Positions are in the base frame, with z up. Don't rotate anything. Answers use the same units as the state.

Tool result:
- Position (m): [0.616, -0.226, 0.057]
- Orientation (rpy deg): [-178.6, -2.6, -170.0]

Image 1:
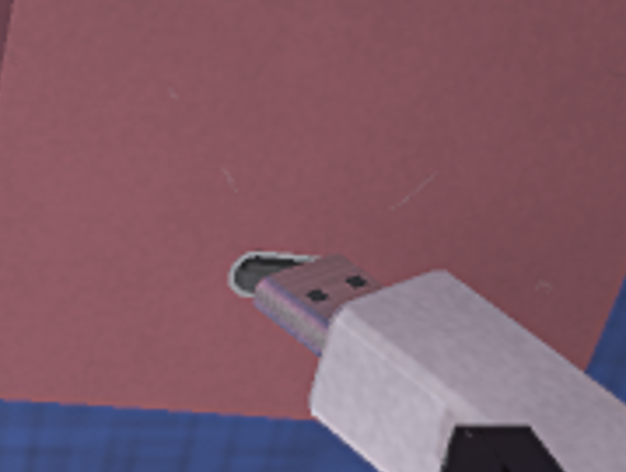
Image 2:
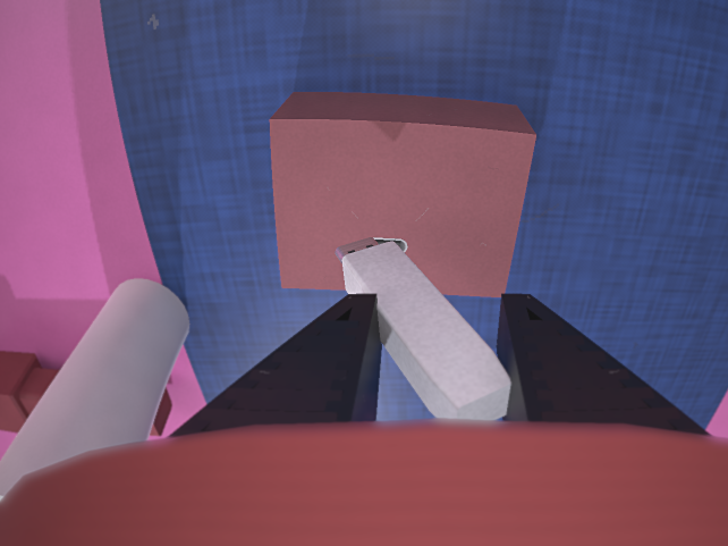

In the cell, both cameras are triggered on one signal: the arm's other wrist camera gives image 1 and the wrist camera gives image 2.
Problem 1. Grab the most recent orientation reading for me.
[-178.6, -2.6, -170.0]
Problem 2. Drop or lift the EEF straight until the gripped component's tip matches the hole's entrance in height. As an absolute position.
[0.616, -0.226, 0.045]
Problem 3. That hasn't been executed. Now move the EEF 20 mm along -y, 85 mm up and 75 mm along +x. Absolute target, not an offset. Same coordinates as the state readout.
[0.691, -0.246, 0.142]
